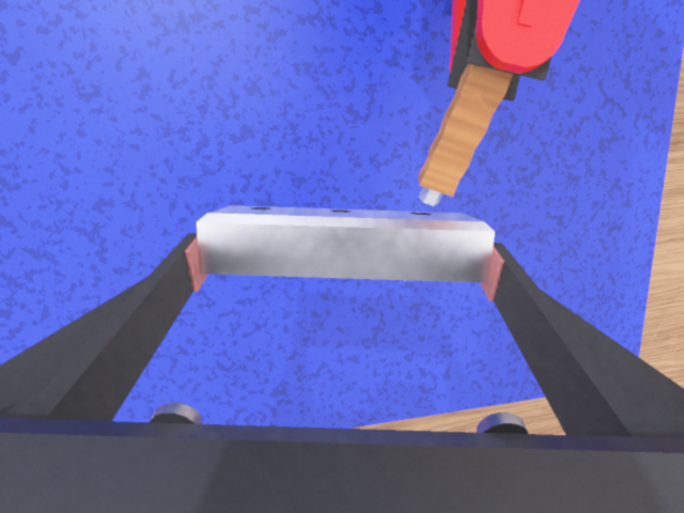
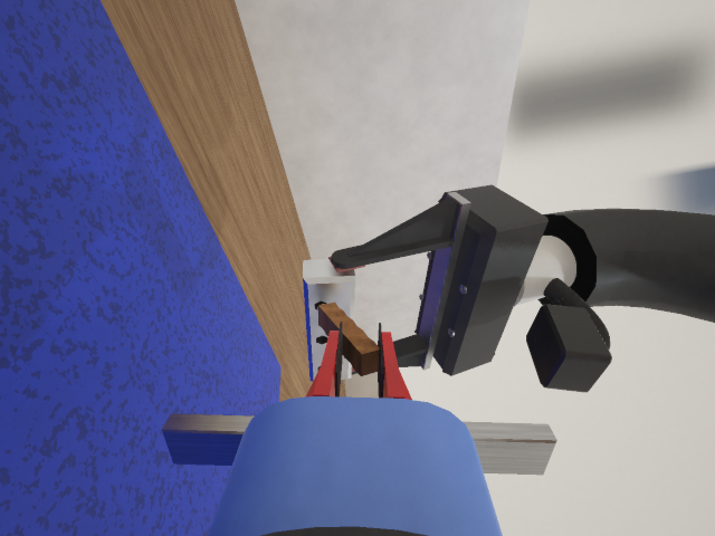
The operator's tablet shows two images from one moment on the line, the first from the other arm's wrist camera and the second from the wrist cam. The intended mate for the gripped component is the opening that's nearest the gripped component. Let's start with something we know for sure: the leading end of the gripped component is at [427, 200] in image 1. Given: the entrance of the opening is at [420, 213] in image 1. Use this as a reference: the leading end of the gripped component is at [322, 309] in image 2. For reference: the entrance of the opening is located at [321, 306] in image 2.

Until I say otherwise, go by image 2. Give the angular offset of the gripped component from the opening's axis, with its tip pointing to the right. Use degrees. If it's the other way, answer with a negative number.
-20
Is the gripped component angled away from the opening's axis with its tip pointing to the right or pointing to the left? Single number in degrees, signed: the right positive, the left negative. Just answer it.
-20
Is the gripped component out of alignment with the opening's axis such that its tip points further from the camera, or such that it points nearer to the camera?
Further
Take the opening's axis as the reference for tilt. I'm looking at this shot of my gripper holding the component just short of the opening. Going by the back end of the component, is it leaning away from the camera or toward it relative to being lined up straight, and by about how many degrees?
Toward the camera, 16°
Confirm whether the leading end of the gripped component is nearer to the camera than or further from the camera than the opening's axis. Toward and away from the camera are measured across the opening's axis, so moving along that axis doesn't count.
Nearer
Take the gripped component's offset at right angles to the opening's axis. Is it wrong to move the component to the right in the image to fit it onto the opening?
Yes
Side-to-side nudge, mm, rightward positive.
-0.8 mm
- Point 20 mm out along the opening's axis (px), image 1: [426, 144]
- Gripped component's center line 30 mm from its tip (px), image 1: [476, 97]
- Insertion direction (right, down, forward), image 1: [-0.03, 0.97, 0.22]
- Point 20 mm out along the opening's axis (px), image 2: [322, 337]
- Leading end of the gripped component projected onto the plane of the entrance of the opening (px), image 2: [322, 303]
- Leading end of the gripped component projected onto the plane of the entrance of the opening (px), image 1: [426, 214]
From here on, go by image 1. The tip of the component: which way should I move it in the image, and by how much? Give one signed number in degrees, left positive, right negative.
-19°
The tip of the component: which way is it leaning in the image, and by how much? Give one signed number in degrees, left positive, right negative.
19°
